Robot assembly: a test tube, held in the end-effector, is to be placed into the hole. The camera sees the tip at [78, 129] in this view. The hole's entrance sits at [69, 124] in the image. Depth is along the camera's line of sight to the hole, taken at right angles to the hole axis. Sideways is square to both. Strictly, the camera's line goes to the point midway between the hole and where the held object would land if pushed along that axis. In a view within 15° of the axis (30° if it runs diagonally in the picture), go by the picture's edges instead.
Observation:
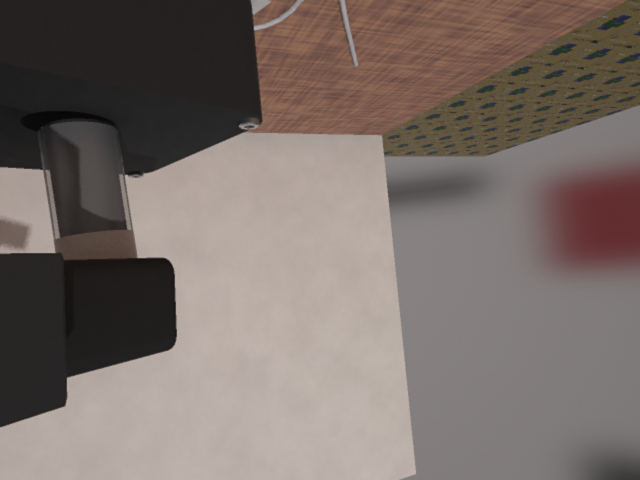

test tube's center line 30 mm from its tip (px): [97, 248]
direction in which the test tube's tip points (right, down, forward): [-0.16, -0.99, 0.02]
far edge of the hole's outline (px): [71, 136]
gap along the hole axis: 2.1 mm
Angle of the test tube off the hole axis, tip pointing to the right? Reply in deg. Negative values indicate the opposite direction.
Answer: -4
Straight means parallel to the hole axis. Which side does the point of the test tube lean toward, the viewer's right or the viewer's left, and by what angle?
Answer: The viewer's left, 4°
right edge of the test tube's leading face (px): [113, 128]
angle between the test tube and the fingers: 94°
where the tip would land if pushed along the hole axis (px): [77, 120]
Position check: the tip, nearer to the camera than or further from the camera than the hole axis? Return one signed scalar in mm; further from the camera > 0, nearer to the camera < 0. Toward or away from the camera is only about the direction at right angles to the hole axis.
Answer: -3.6
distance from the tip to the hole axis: 4.1 mm
